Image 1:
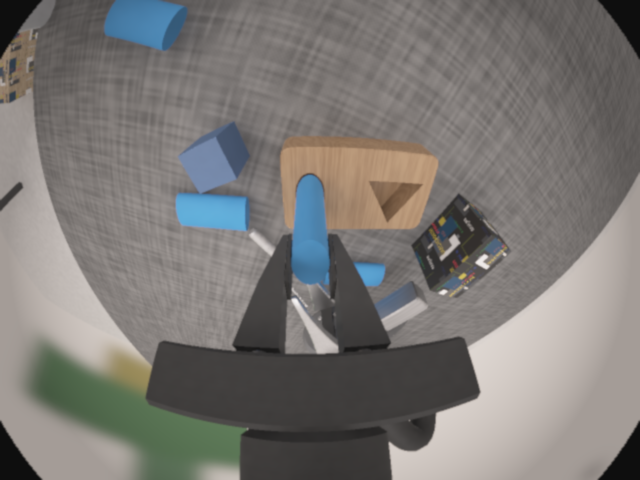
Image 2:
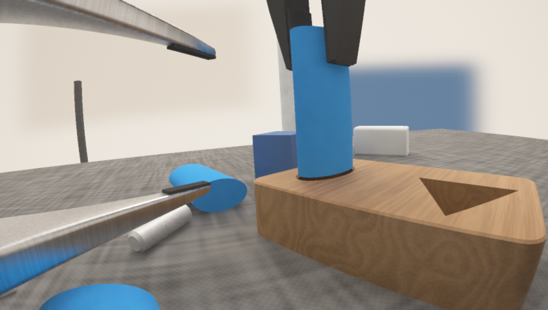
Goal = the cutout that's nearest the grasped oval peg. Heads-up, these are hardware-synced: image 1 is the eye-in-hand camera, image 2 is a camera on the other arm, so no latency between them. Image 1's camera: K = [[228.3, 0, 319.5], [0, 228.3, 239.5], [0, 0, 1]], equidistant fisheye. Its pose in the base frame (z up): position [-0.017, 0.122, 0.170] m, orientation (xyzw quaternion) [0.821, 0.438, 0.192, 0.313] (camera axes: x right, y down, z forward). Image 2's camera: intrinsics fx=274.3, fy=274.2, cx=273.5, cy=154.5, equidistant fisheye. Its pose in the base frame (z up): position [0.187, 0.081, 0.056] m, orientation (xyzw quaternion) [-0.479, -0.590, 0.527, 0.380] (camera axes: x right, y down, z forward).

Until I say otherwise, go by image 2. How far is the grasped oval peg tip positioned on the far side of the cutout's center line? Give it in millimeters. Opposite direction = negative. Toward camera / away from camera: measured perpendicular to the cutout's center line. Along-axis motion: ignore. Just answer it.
-0.1
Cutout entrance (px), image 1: (309, 195)
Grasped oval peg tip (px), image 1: (310, 196)
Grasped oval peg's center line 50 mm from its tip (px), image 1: (310, 243)
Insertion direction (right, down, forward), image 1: [-0.04, -0.68, 0.73]
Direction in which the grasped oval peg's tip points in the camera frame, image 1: [-0.04, -0.68, 0.73]
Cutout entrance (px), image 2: (326, 172)
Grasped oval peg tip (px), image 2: (326, 169)
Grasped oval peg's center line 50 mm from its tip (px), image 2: (322, 65)
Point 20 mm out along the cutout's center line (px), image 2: (325, 130)
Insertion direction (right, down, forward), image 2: [0.06, 0.99, 0.16]
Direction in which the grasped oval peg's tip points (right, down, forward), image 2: [0.06, 0.99, 0.15]
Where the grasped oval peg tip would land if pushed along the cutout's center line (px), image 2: (327, 172)
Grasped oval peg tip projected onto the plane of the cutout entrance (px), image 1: (309, 195)
